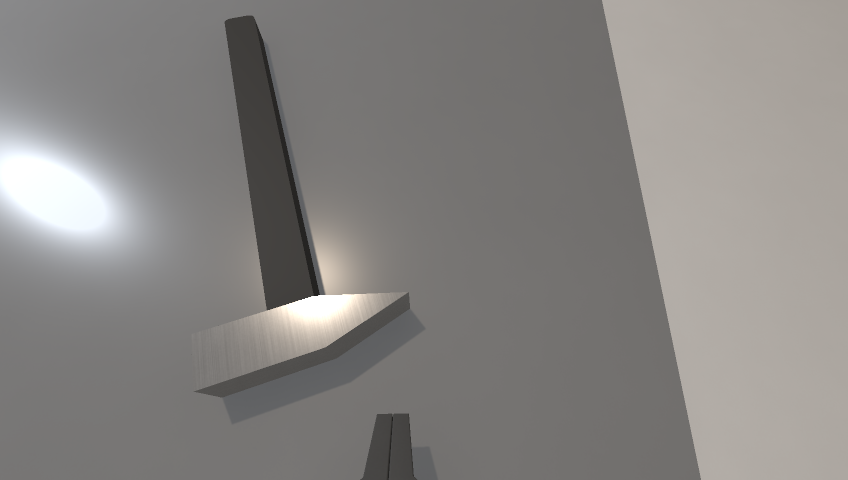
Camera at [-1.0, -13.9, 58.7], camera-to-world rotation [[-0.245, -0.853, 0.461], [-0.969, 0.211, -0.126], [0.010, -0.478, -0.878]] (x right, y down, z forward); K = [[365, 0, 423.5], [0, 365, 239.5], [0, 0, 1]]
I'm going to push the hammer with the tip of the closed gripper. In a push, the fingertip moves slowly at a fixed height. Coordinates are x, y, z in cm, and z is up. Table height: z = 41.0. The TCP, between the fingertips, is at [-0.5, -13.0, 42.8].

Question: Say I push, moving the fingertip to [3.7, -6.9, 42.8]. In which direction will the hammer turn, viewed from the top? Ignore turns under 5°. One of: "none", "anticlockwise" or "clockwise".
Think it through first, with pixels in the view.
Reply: The push goes from [393, 430] to [229, 361].
In the view, it goes mostly left.
The center of mass is at [287, 301]. Projected to the push's height, it's at [282, 296].
The push's line passes below the center of mass.
Pushing left, below the center of mass, turns it clockwise.
Answer: clockwise
